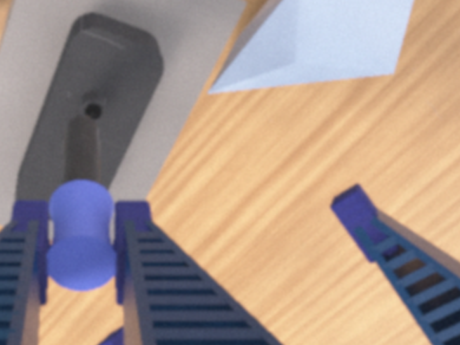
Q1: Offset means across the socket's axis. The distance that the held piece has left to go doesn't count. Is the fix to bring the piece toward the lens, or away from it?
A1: Away from the lens, 1.3 mm.
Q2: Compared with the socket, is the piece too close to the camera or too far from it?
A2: Too close
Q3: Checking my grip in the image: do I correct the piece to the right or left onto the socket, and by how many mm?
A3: Right, 3.6 mm
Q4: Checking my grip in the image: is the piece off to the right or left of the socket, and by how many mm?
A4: Left, 3.6 mm
